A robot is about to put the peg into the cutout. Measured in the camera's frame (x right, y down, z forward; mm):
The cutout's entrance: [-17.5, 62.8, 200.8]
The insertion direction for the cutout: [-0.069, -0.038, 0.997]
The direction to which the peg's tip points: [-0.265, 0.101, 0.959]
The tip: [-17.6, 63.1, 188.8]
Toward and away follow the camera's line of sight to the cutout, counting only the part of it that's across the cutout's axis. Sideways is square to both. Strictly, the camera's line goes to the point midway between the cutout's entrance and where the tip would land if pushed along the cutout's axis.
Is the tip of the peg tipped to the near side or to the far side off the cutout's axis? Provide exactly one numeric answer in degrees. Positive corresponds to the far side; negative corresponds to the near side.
+9

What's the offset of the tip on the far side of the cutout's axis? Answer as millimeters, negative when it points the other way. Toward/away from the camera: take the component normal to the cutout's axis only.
-0.1

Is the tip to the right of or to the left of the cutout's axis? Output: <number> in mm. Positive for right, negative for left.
-0.9

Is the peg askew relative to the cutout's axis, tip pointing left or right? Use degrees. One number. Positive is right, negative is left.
-11
